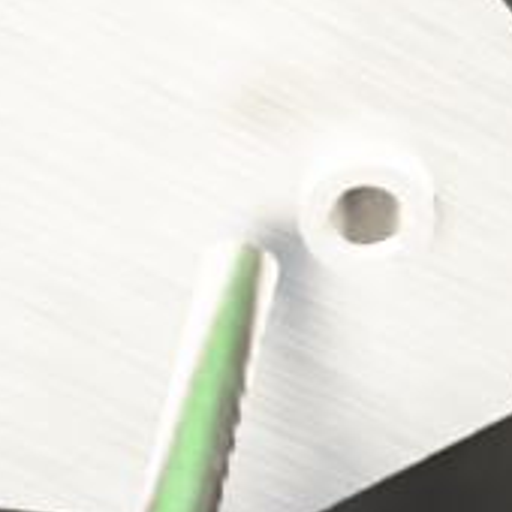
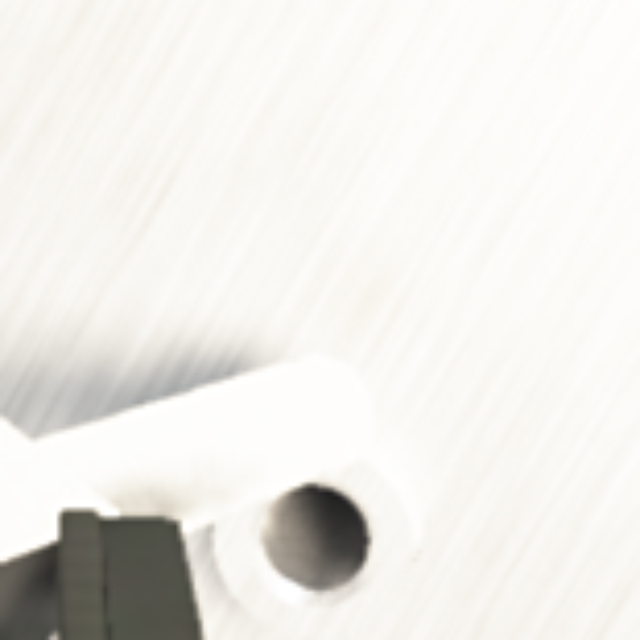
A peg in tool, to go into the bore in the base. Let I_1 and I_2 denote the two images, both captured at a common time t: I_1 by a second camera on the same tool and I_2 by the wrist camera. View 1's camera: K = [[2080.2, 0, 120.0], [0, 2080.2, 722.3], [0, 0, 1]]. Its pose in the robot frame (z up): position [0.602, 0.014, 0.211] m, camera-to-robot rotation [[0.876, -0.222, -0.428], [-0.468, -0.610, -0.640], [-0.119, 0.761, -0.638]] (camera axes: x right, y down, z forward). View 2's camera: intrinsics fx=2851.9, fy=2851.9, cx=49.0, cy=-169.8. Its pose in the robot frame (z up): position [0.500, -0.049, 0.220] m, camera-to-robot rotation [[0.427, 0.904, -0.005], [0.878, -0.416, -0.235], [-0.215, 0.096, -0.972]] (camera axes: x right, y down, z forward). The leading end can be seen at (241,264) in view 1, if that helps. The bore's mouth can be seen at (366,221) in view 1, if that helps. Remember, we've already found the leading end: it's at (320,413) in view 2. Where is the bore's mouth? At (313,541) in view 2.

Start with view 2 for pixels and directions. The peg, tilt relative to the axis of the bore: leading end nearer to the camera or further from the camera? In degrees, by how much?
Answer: 1° further
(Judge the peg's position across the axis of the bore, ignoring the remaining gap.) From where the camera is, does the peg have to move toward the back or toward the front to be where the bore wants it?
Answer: back
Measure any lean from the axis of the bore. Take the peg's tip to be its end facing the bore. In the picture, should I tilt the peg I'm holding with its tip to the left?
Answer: Yes
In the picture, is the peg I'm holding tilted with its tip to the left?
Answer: No
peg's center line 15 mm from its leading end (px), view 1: (207,398)
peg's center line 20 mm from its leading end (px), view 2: (175,465)
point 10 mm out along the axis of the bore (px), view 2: (293,597)
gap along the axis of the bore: 9.3 mm
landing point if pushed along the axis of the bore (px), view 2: (338,370)
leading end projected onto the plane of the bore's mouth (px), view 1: (249,204)
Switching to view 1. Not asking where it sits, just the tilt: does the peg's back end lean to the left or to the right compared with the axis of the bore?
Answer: left
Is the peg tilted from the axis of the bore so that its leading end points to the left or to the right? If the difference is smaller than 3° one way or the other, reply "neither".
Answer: right
